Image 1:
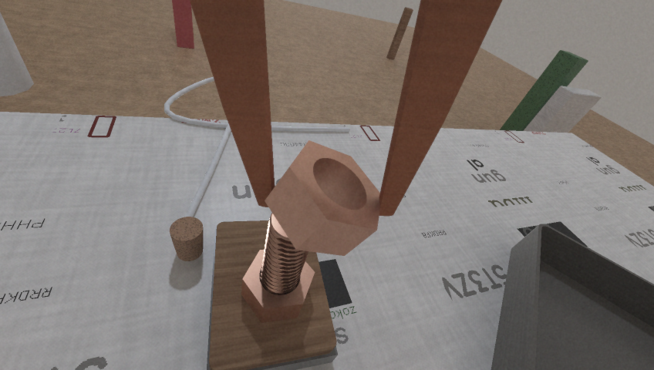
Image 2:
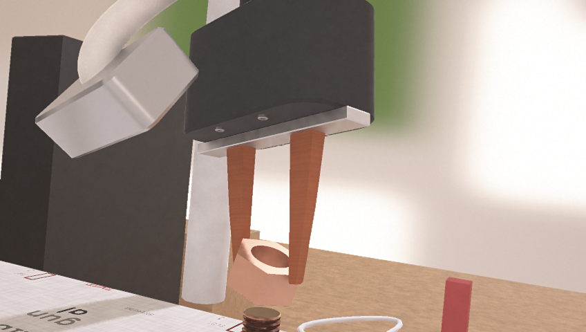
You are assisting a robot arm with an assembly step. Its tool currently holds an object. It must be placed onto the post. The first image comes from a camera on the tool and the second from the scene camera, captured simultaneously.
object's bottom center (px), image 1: x=313, y=212
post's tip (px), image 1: x=293, y=220
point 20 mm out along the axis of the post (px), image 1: x=302, y=185
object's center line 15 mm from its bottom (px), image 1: x=337, y=186
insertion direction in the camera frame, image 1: [-0.23, 0.72, 0.66]
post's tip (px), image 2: x=262, y=312
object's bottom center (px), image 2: x=260, y=286
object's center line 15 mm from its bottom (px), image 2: x=270, y=260
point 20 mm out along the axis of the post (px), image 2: x=265, y=273
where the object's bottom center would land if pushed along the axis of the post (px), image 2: x=257, y=317
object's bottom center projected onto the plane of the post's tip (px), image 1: x=305, y=238
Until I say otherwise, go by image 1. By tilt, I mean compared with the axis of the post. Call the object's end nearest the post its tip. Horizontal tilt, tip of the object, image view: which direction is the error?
Left
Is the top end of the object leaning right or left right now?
Right
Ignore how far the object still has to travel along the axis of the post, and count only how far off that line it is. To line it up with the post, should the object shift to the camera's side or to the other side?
the other side
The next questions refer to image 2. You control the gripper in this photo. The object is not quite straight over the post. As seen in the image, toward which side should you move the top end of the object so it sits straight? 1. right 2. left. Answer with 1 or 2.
2
